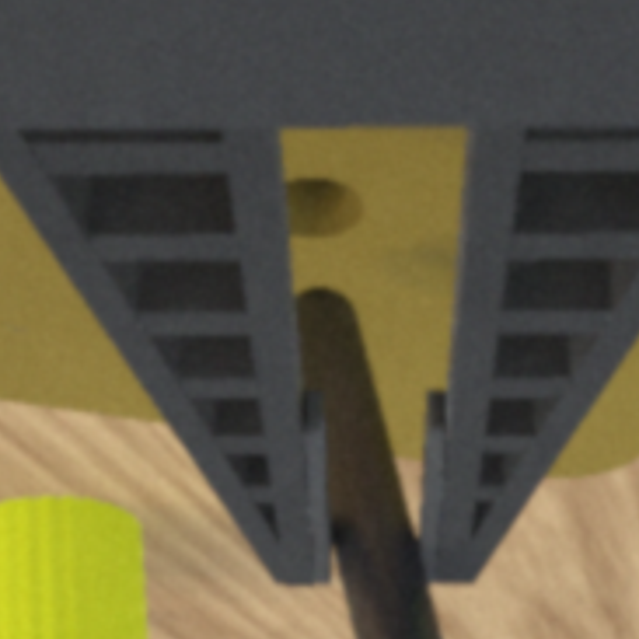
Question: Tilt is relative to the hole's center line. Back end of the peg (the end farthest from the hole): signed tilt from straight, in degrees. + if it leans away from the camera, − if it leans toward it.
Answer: -8°

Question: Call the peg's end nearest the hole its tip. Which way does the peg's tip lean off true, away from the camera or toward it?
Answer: Away

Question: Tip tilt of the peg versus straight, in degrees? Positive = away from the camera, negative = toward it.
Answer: +8°

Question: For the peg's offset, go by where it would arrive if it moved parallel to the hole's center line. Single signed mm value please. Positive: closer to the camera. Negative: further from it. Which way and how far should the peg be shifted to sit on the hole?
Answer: 5.5

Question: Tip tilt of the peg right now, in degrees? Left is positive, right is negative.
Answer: +12°
